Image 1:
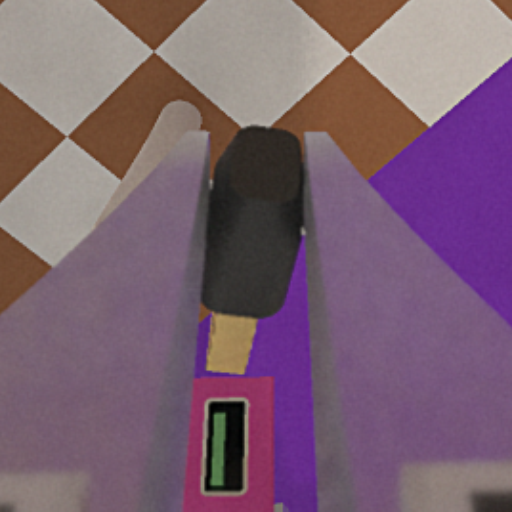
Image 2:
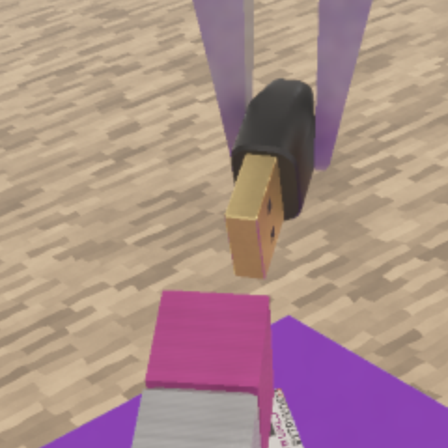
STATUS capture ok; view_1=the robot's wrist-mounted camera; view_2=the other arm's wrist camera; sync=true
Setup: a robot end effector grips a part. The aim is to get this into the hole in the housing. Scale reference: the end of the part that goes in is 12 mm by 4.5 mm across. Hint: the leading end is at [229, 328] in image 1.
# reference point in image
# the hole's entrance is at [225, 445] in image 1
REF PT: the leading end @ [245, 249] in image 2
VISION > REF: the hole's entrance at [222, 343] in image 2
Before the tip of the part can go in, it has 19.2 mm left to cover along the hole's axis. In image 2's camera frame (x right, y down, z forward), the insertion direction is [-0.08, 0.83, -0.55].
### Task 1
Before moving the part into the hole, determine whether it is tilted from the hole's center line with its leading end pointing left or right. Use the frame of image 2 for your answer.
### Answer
Left
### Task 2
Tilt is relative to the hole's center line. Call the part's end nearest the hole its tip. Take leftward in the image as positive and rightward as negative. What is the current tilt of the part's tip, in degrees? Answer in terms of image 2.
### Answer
7.7°
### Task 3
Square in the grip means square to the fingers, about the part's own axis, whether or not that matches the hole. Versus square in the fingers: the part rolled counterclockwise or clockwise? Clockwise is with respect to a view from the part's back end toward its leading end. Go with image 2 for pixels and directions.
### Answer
Clockwise
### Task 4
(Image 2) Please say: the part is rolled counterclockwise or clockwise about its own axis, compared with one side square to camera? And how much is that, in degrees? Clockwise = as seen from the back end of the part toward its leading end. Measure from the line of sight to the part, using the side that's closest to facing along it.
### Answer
Clockwise, 18.3 degrees
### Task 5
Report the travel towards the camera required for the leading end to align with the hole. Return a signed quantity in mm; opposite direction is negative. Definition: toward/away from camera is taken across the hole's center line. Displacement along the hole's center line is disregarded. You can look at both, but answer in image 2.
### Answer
4.1
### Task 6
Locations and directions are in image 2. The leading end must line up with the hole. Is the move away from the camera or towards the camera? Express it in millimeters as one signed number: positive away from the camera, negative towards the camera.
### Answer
-4.1
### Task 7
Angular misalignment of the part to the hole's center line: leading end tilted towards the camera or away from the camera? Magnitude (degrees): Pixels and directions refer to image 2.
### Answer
Away, 1.3 degrees
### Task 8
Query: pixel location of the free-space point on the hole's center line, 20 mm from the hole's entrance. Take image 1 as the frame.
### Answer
[223, 356]
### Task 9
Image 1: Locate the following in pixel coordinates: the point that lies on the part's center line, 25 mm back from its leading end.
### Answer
[260, 188]
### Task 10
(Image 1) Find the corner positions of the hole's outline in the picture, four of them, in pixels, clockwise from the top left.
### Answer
[208, 401], [245, 401], [243, 491], [204, 492]
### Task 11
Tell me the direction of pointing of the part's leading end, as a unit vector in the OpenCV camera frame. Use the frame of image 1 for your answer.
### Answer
[-0.21, 0.73, 0.65]
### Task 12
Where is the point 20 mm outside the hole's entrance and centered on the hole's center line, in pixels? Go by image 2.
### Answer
[240, 222]
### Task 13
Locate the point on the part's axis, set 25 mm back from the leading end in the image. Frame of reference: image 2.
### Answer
[286, 124]
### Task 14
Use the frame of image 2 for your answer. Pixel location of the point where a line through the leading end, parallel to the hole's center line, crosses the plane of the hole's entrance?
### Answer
[228, 364]
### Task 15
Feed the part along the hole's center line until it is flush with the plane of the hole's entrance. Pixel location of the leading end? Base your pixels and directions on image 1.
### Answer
[230, 414]
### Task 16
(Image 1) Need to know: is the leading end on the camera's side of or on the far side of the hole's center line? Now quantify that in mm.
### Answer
Far side, 4.2 mm
